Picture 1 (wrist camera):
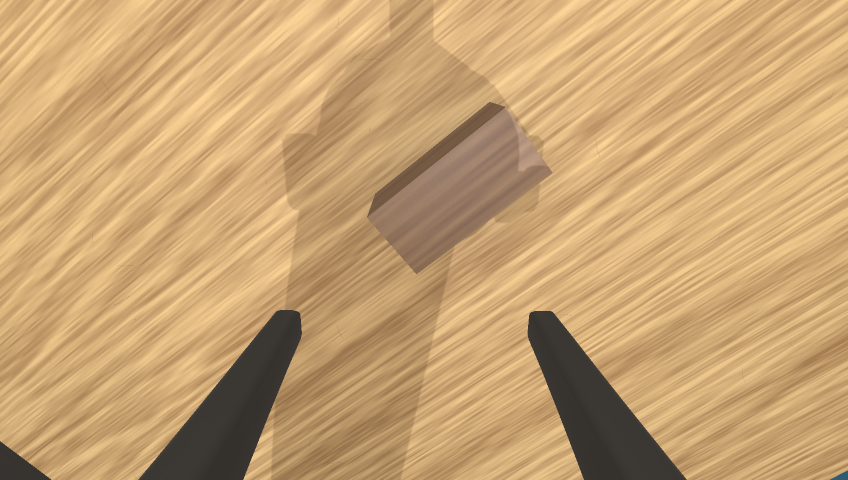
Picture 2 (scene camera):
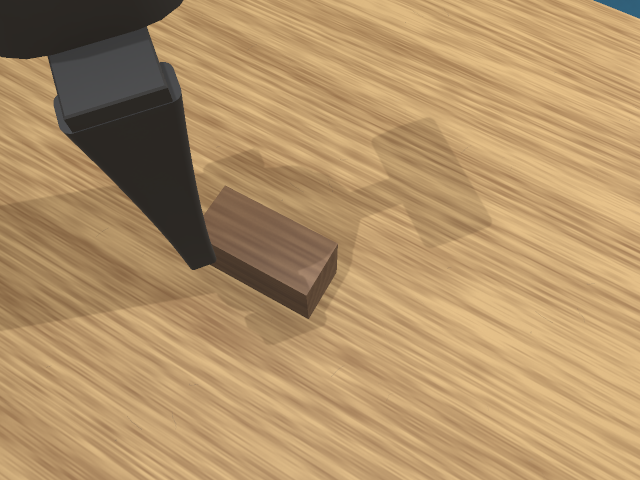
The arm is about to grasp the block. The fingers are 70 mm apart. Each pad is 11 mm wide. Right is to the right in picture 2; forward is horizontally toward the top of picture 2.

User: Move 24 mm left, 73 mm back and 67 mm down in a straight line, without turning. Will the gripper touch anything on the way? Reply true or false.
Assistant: false
